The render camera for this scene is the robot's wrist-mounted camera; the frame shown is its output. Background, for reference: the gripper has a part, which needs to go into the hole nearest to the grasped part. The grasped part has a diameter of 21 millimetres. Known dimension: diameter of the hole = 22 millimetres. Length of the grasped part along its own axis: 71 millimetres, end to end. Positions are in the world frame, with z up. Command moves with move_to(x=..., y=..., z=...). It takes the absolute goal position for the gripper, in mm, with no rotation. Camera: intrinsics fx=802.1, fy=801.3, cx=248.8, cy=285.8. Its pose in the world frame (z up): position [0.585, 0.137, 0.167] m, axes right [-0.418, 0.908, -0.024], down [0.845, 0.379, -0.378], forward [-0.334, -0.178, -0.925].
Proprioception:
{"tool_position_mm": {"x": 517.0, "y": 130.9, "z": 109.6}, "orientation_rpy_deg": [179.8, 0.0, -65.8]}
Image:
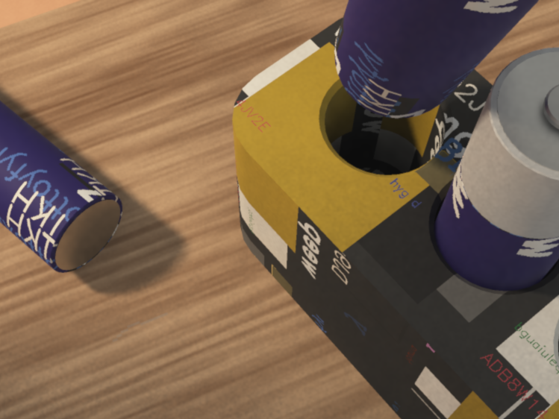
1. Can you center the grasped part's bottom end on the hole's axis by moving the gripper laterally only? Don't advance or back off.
move_to(x=518.2, y=131.4, z=109.6)
